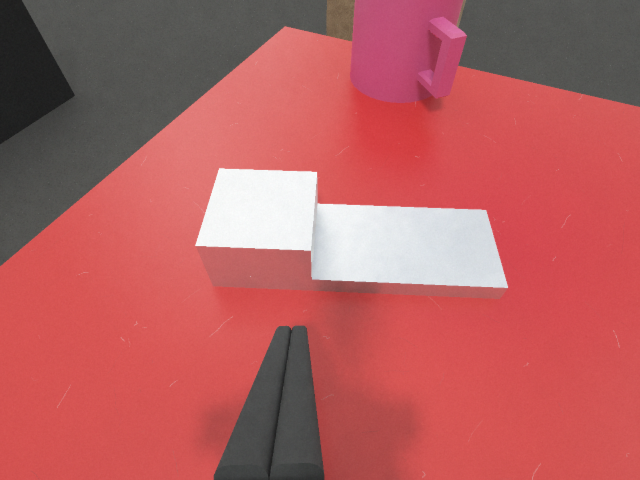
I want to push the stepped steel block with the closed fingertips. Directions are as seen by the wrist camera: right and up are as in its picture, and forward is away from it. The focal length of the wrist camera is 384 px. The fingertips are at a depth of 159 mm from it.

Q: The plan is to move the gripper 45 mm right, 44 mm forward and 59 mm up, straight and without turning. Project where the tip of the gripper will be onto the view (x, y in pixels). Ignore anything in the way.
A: (383, 206)

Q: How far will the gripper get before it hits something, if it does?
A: All the way

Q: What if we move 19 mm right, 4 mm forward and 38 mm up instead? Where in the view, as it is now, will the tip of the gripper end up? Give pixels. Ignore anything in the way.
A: (337, 246)

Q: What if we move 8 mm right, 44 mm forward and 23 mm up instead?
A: (313, 274)

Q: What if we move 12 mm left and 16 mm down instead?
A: (262, 378)

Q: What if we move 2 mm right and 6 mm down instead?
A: (297, 352)
